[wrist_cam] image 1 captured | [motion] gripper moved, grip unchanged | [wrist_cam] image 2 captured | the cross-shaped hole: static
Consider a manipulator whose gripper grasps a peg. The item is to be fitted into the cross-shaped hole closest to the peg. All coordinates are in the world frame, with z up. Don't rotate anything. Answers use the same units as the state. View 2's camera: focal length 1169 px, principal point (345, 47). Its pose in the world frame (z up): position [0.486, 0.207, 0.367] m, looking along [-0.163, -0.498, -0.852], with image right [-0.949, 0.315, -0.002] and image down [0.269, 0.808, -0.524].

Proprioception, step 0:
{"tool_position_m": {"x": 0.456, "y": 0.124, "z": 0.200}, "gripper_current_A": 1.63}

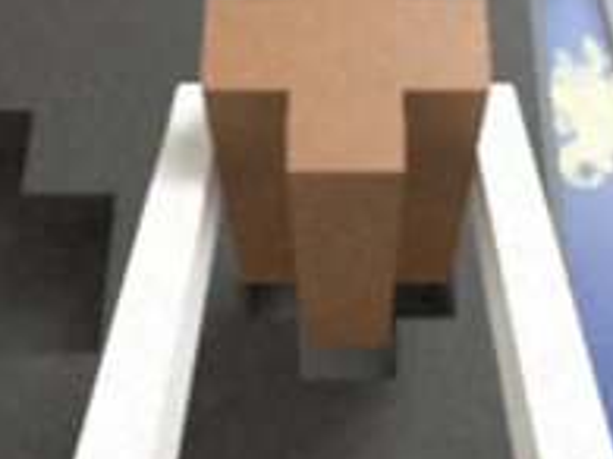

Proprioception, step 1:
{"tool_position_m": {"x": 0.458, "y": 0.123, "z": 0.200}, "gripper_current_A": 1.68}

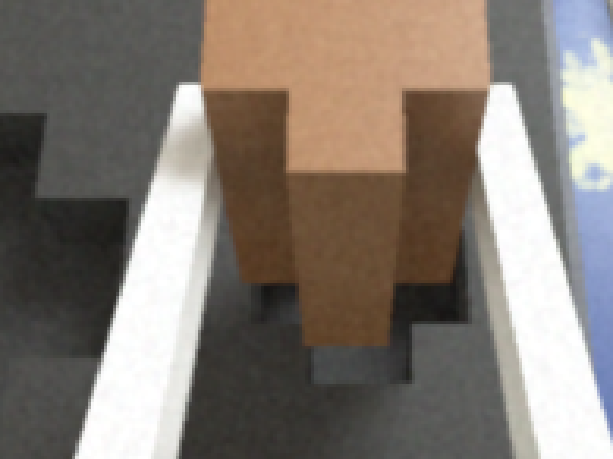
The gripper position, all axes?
{"x": 0.458, "y": 0.123, "z": 0.200}

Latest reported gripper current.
1.68 A

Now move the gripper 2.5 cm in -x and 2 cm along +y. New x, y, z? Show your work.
Now at {"x": 0.458, "y": 0.123, "z": 0.200}
Move by {"x": -0.025, "y": 0.020, "z": 0.000}
x: 0.458 - 0.025 = 0.433
y: 0.123 + 0.020 = 0.143
z: 0.200 + 0.000 = 0.200
Answer: {"x": 0.433, "y": 0.143, "z": 0.200}
